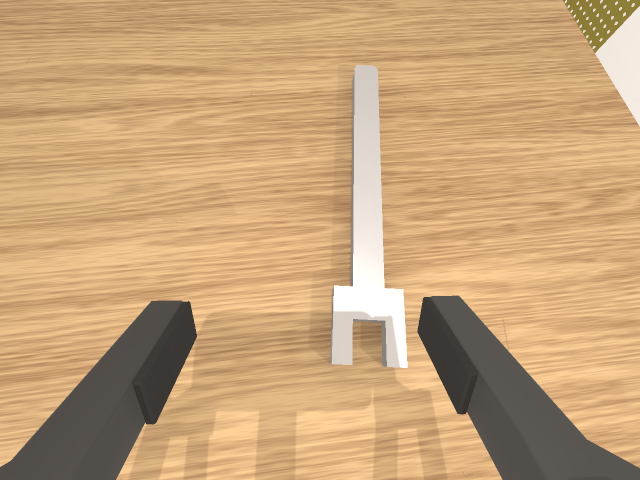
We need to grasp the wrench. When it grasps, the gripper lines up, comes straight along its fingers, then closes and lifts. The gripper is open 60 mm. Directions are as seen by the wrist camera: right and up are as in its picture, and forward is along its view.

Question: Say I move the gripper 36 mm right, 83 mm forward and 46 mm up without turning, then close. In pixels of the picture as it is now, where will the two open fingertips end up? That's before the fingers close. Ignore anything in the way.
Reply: [325, 192] and [434, 192]

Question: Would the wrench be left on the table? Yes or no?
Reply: No

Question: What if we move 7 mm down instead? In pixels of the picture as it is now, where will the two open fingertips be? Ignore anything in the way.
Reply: [194, 346] and [419, 340]

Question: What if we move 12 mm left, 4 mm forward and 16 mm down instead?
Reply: [156, 370] and [370, 364]

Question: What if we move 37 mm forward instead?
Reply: [234, 293] and [388, 291]

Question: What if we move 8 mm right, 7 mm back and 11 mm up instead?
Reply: [217, 278] and [461, 274]
